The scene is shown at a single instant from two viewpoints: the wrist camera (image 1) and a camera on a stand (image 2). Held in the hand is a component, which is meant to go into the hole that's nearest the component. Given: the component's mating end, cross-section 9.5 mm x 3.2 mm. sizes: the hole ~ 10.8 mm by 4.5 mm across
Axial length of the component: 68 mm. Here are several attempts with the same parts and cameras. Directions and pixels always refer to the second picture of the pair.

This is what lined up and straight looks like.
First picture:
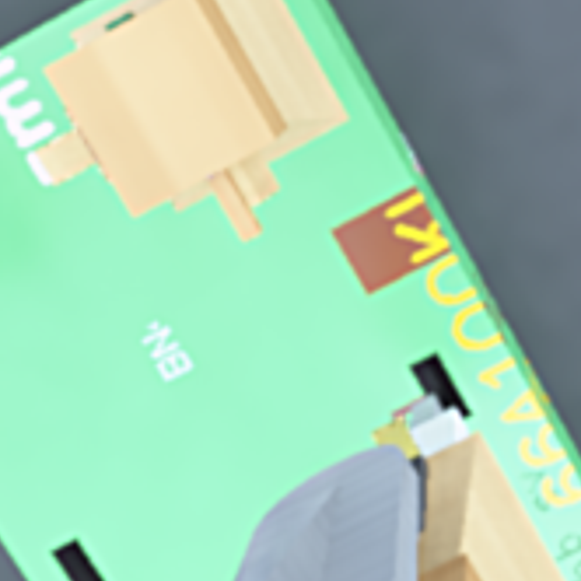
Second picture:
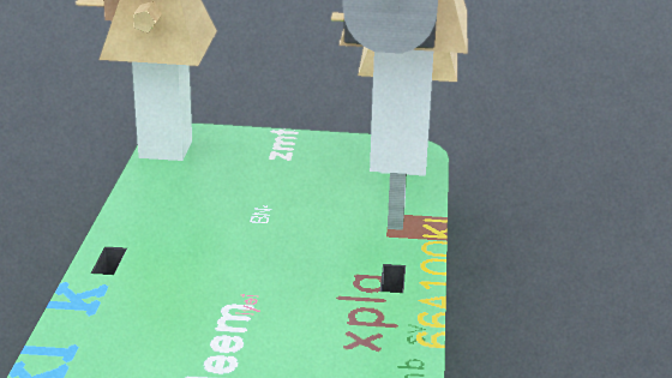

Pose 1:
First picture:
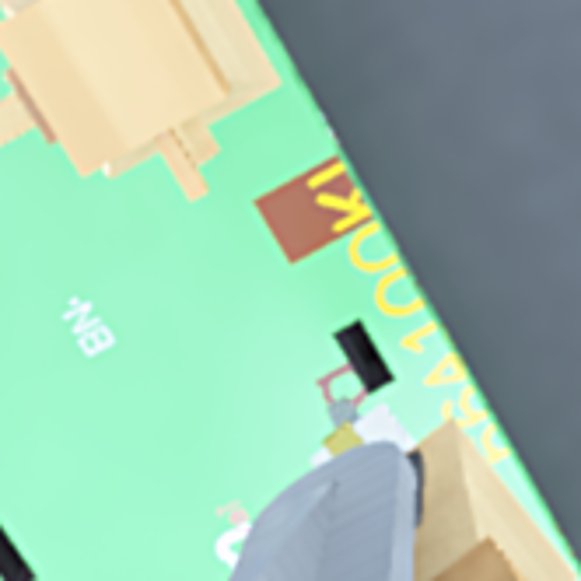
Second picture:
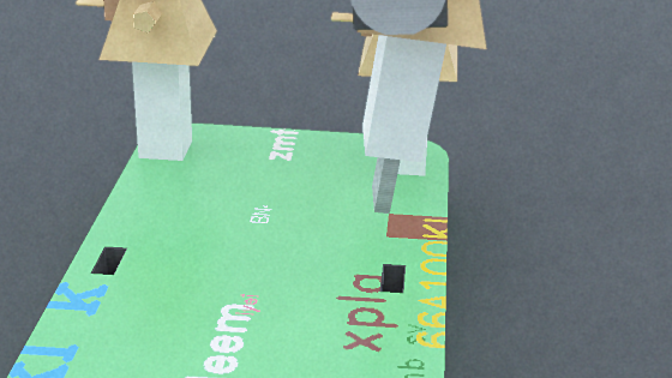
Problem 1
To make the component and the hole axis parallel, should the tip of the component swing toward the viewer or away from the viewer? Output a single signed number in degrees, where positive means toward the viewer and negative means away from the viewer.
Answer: 4
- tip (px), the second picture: (380, 200)

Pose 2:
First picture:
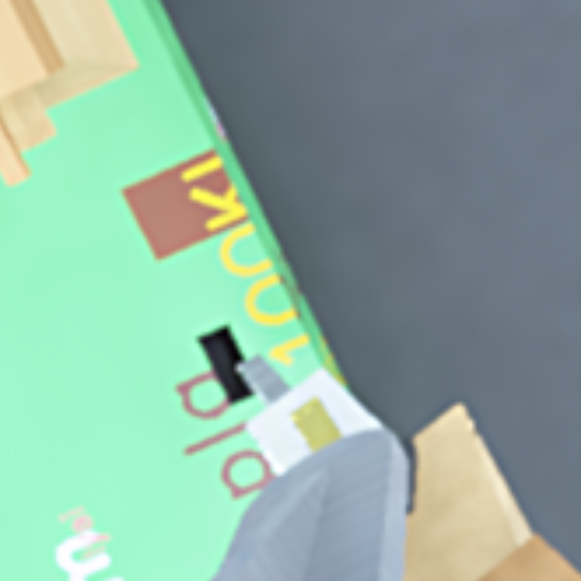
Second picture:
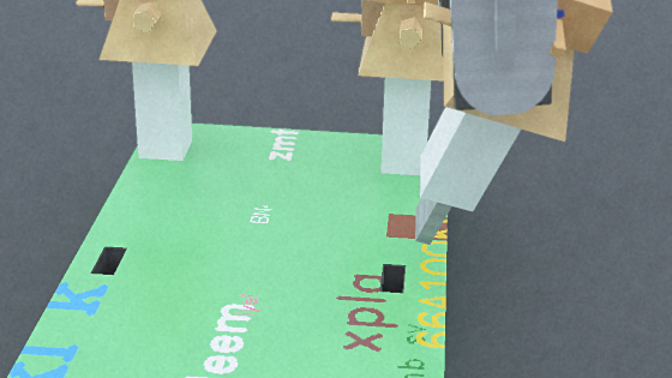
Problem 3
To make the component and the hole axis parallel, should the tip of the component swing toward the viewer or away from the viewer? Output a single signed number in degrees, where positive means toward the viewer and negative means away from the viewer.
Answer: 17
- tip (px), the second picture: (422, 227)

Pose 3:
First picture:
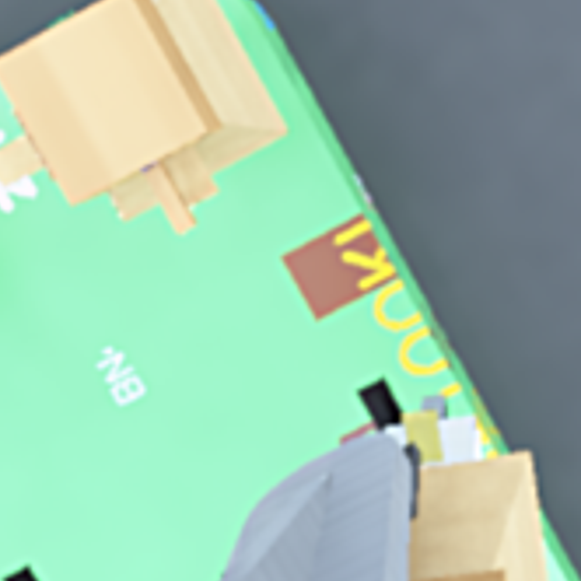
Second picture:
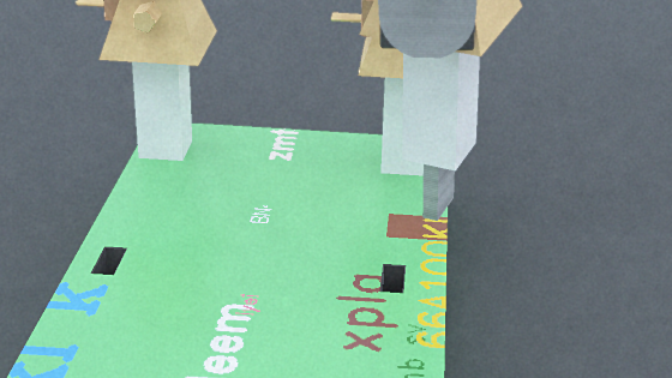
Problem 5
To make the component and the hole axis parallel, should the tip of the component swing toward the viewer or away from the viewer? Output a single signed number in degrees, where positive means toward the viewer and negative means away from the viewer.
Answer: 5
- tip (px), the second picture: (438, 208)
